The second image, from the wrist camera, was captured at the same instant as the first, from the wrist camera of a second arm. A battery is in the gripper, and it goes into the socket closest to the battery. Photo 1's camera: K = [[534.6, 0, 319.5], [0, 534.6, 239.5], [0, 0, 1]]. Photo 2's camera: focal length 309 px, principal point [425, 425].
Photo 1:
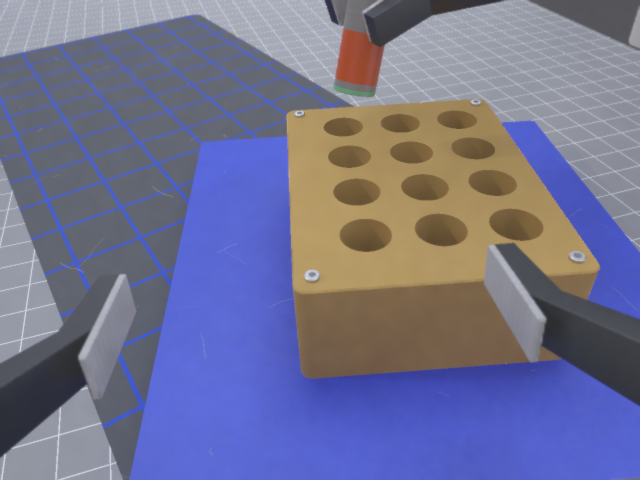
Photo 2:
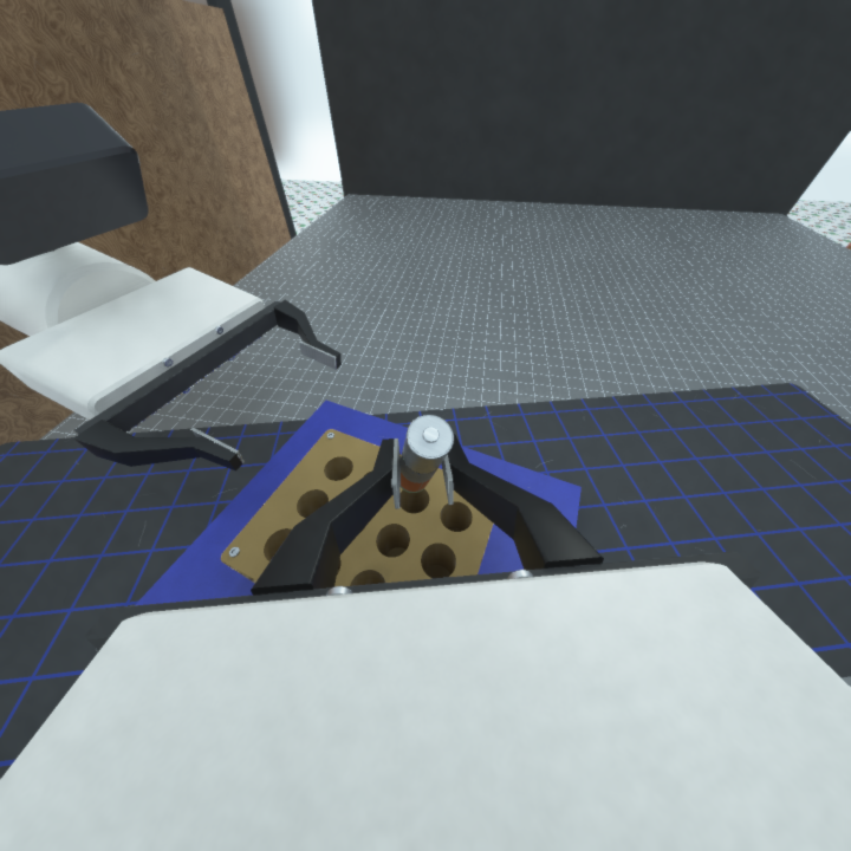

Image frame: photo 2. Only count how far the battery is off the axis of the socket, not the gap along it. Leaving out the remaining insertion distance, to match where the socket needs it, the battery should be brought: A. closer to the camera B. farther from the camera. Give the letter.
B

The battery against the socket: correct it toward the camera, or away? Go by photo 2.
away

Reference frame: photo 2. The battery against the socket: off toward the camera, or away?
toward the camera

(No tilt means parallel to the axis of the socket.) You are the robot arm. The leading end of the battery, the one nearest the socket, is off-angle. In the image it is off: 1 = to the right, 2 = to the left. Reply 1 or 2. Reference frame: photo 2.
2

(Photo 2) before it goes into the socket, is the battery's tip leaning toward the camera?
no
